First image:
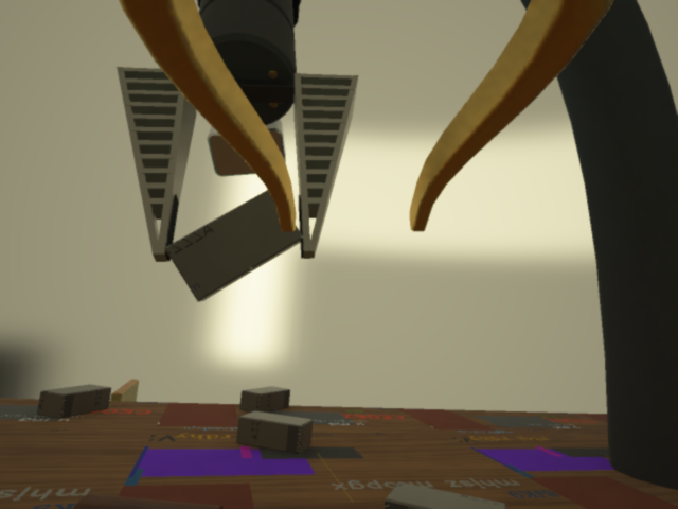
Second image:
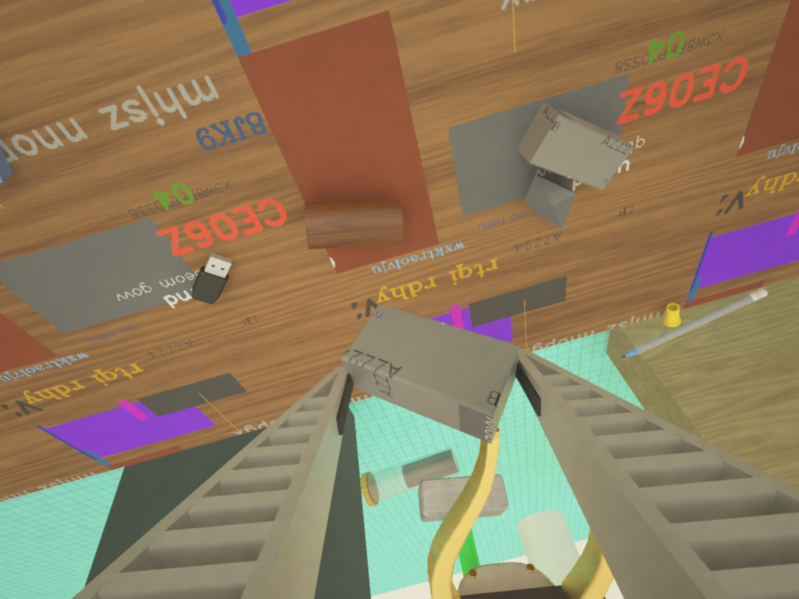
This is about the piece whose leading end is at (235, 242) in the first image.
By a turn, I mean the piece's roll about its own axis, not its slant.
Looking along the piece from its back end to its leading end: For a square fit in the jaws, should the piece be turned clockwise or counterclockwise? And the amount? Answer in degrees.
30° counterclockwise

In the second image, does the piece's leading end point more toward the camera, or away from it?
Away

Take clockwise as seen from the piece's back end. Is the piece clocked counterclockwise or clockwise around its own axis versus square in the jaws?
Clockwise

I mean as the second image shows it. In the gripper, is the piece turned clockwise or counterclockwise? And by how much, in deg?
30° clockwise

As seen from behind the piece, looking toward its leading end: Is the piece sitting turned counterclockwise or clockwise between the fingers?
Clockwise
